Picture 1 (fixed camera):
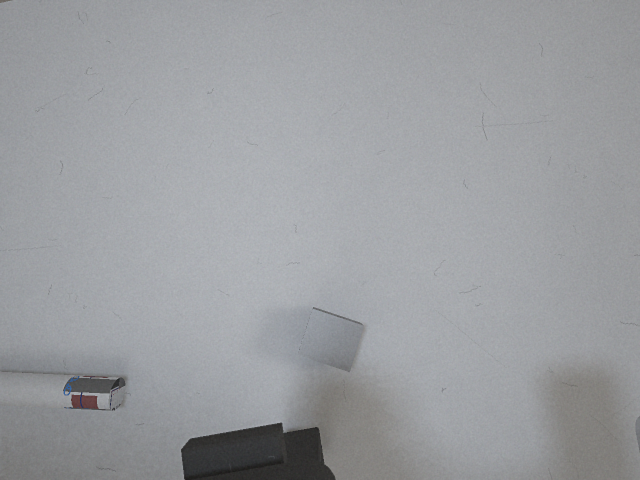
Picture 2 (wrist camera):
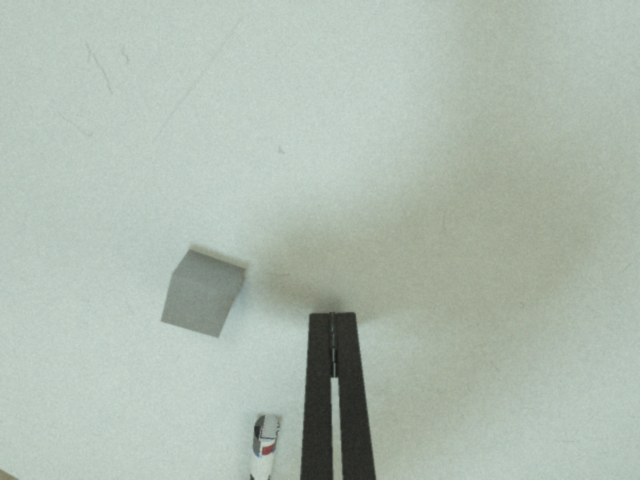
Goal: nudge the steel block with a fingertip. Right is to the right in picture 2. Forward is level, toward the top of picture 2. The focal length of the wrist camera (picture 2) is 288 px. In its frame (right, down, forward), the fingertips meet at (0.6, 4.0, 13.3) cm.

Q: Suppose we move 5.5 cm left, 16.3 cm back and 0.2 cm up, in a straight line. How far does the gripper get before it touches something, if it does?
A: About 8.8 cm

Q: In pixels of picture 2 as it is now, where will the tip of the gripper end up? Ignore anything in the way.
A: (256, 473)
